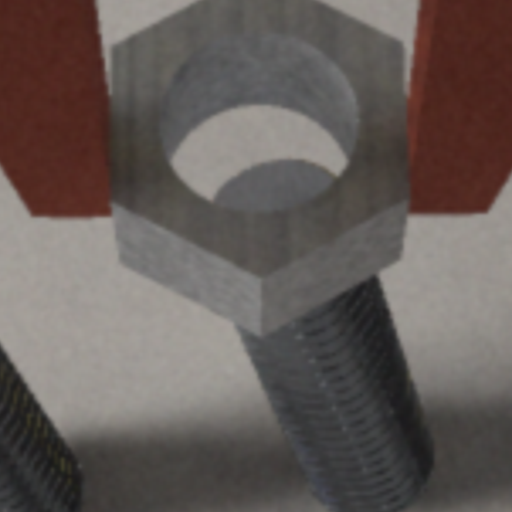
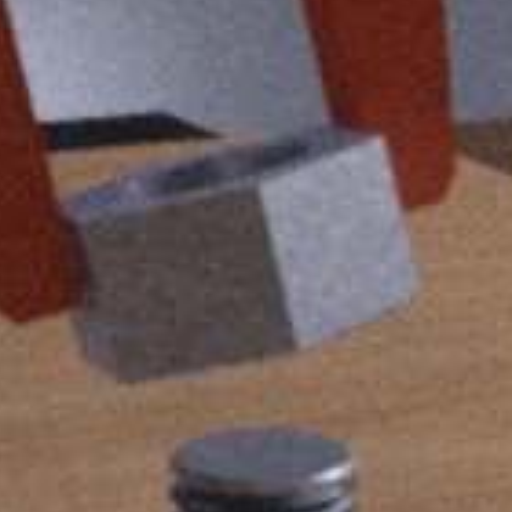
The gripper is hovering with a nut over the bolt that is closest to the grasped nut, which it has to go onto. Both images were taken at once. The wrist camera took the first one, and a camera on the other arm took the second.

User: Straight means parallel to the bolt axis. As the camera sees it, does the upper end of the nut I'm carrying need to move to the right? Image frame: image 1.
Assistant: No

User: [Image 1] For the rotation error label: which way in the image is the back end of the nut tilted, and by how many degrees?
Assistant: Right, 9°

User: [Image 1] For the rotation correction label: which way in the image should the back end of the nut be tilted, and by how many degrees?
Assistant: Left, 9°

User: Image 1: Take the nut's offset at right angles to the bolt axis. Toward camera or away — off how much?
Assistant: 1.9 mm toward the camera.

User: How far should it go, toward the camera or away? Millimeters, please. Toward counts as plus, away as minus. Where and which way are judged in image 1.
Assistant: -1.9 mm

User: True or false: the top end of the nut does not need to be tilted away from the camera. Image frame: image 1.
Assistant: False

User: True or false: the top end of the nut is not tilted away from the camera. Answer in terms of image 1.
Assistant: True
